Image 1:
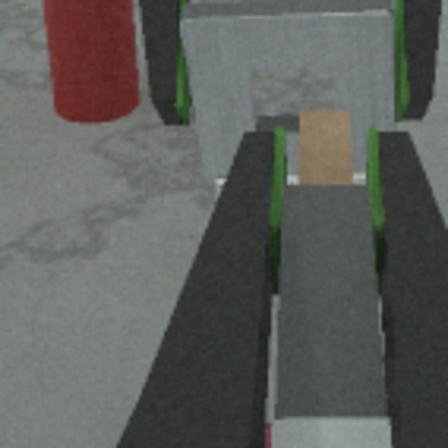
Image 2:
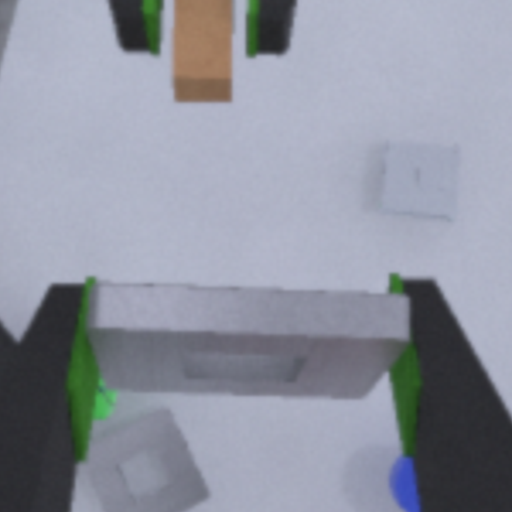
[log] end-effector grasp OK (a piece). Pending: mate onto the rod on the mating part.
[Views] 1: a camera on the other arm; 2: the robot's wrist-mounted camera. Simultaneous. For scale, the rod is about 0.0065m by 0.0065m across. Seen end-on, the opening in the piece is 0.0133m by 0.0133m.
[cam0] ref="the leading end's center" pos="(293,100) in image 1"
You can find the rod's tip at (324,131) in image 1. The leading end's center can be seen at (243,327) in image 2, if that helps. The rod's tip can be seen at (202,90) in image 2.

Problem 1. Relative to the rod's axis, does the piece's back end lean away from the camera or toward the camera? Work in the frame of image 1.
toward

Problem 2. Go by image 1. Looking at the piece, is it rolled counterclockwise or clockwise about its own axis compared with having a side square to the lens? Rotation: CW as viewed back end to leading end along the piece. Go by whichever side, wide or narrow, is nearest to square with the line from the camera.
clockwise

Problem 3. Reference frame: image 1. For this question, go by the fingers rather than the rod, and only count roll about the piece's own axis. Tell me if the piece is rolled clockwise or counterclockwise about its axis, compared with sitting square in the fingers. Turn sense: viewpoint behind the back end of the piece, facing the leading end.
clockwise

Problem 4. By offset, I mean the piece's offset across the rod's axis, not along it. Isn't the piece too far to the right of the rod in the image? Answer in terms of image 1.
No

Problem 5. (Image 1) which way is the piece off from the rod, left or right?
left

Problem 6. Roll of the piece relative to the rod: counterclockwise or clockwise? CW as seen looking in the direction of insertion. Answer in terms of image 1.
clockwise

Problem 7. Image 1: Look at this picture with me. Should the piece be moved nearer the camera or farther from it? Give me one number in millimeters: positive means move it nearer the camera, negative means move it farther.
+12.7 mm
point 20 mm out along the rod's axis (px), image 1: (322,47)
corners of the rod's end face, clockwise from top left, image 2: (171,77), (231,77), (232,102), (175,102)
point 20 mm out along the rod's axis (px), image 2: (198,264)
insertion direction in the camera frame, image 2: [0.00, -0.93, 0.36]
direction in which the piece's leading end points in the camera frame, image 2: [0.02, -0.92, 0.39]
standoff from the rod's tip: 23.8 mm
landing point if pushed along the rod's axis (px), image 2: (244,134)
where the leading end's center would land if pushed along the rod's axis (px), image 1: (290,202)
